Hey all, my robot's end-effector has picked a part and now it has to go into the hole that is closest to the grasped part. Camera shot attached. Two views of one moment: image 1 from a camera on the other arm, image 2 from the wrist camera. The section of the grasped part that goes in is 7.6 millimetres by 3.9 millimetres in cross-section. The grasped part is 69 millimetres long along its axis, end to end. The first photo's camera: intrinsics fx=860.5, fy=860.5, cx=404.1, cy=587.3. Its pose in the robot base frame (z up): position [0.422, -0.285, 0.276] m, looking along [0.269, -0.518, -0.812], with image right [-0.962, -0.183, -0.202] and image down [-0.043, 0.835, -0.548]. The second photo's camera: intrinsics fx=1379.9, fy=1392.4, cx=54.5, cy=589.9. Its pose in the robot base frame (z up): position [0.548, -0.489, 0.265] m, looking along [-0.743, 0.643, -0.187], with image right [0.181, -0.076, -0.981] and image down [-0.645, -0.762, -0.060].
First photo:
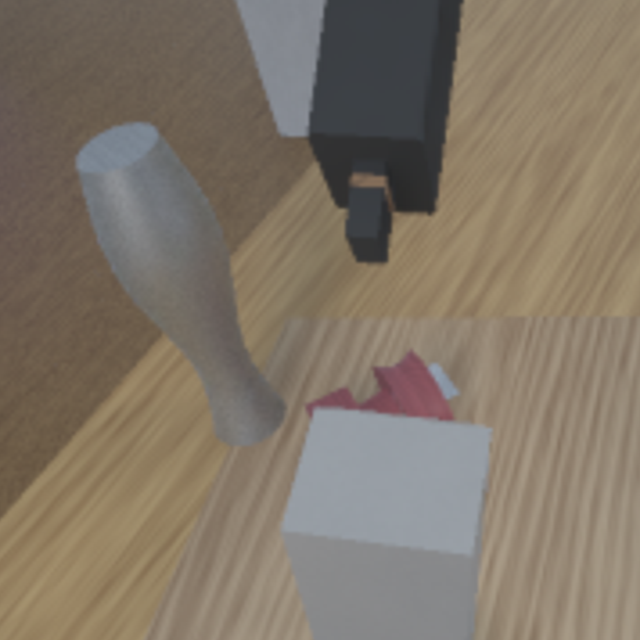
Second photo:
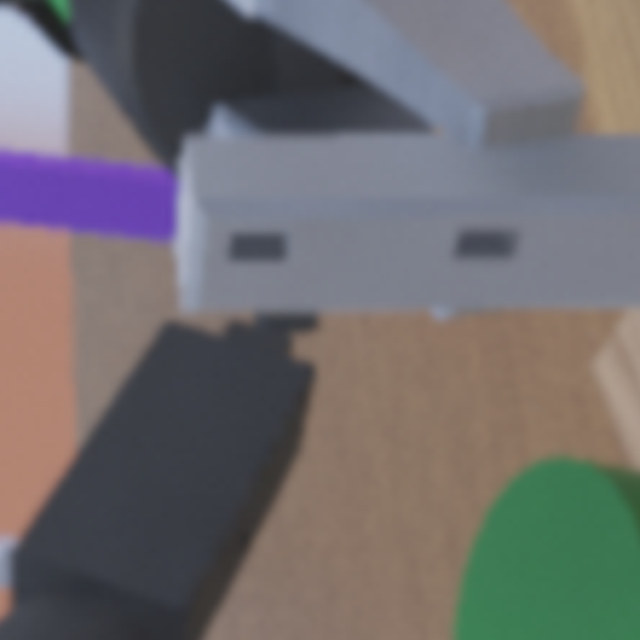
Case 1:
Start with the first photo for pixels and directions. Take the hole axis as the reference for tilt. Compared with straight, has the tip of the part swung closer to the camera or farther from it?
farther
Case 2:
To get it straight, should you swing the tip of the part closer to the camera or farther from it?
closer
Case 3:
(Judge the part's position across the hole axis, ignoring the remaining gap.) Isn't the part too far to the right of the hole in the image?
No
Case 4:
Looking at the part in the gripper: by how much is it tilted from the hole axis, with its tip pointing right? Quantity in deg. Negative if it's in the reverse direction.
6
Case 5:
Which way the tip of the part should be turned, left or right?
It should be turned to the left.
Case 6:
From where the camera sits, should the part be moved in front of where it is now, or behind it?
behind
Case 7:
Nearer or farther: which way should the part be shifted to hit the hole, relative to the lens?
Farther
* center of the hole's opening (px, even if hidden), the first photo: (382, 456)
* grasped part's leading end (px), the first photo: (366, 250)
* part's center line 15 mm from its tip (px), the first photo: (382, 128)
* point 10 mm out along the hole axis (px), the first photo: (398, 385)
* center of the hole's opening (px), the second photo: (260, 246)
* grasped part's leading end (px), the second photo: (260, 340)
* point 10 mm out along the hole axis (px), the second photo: (268, 294)
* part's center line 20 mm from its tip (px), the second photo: (195, 452)
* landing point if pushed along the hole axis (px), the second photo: (238, 200)
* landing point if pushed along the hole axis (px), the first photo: (317, 429)
